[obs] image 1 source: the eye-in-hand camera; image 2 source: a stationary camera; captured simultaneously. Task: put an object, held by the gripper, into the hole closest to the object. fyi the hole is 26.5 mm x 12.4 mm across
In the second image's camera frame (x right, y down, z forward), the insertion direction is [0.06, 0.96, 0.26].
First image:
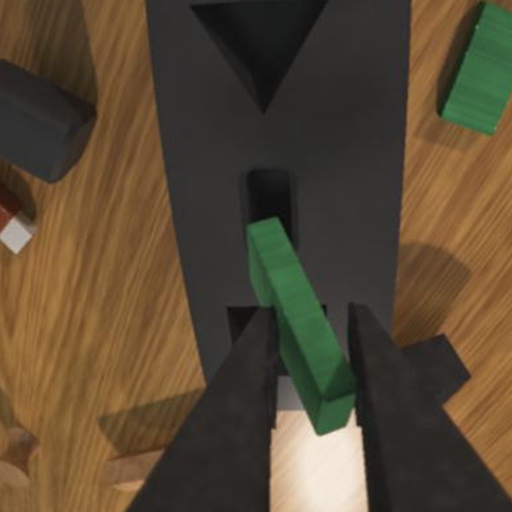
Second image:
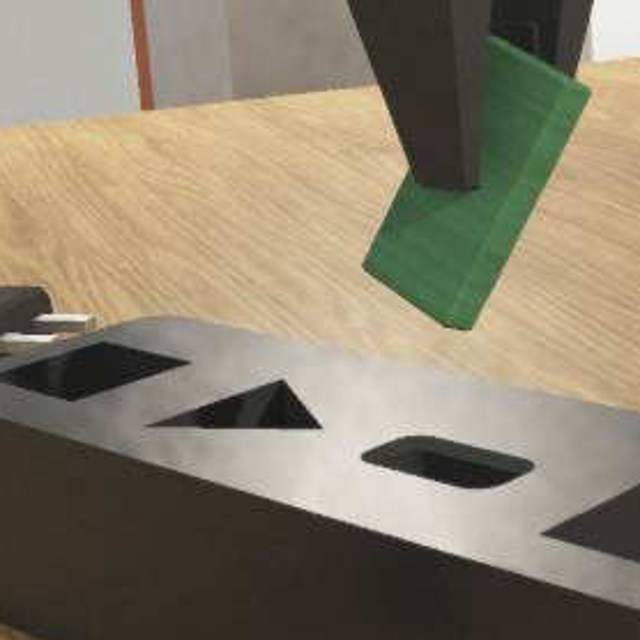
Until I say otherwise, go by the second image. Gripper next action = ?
Swing the object's tail end 30 degrees left, pivoting on its tip. Move the object 0.0035 m right and 0.0037 m towards the camera. Then guide it straight in.
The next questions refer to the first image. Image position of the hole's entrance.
(269, 214)
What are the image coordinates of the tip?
(262, 249)
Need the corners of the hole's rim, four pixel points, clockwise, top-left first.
(244, 172), (289, 170), (292, 252), (251, 253)
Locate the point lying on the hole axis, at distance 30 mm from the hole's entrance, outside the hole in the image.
(262, 274)
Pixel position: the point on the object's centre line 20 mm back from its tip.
(292, 318)
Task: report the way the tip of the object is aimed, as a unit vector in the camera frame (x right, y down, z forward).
[-0.39, -0.72, 0.57]
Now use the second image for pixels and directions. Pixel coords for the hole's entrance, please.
(446, 461)
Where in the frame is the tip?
(414, 300)
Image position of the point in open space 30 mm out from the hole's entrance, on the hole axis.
(435, 287)
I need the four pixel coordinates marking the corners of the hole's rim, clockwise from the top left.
(364, 456), (414, 436), (531, 465), (481, 487)
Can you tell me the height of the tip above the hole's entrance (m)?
0.0270 m
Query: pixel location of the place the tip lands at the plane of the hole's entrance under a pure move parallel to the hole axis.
(424, 455)
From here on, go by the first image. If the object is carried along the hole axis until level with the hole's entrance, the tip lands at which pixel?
(269, 198)
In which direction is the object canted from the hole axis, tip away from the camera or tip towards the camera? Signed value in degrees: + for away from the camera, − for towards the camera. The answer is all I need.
-17
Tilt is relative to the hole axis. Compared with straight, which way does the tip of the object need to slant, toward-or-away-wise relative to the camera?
Away from the camera
